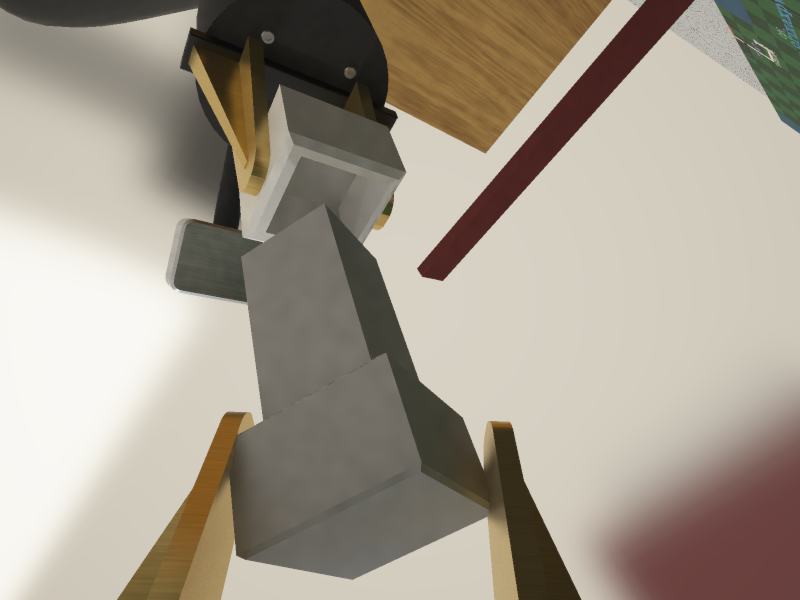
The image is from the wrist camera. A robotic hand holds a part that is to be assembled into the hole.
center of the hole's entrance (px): [327, 209]
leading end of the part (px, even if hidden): [311, 256]
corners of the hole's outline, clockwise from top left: [301, 156], [389, 185], [349, 253], [265, 232]
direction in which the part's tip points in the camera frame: [-0.27, -0.73, 0.63]
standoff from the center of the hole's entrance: 17.1 mm
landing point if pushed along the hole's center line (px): [304, 219]

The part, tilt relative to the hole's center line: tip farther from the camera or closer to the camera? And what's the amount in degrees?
closer, 2 degrees

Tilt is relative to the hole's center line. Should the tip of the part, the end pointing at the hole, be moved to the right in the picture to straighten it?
Yes

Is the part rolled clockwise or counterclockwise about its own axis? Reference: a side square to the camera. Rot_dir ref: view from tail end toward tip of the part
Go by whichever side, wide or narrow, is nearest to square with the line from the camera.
counterclockwise

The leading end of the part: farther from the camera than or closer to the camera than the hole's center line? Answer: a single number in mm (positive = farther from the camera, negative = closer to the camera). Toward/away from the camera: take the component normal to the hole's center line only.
2.4

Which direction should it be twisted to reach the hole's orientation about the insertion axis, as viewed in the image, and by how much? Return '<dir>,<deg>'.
counterclockwise,32

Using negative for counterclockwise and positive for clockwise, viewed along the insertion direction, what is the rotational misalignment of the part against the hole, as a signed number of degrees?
+32°

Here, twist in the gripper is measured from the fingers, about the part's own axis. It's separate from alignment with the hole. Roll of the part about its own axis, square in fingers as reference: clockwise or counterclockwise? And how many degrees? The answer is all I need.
counterclockwise, 30 degrees
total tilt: 3 degrees
